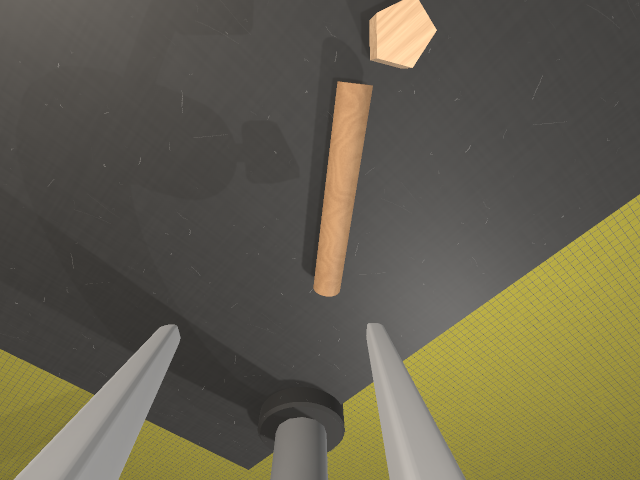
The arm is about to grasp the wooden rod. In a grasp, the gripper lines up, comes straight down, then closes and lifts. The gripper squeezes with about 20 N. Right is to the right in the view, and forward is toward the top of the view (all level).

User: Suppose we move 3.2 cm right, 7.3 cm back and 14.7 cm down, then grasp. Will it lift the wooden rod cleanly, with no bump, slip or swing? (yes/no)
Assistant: yes

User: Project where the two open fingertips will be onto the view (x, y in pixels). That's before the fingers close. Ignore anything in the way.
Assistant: (301, 275) and (375, 275)

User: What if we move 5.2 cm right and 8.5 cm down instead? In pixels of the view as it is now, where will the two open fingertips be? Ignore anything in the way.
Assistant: (329, 225) and (438, 225)

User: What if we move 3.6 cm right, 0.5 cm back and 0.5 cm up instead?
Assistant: (286, 352) and (476, 350)
